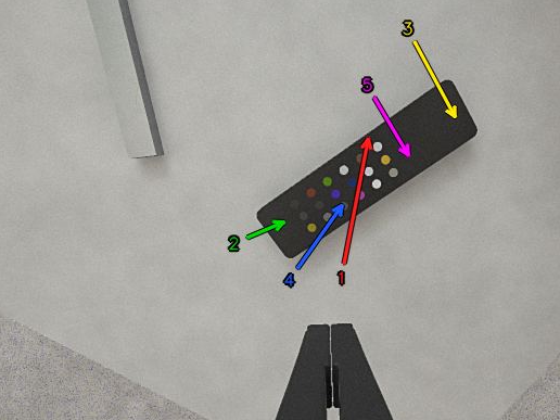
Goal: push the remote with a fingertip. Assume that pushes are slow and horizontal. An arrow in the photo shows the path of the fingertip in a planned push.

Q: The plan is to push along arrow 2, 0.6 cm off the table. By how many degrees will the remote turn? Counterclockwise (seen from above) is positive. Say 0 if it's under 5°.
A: 0
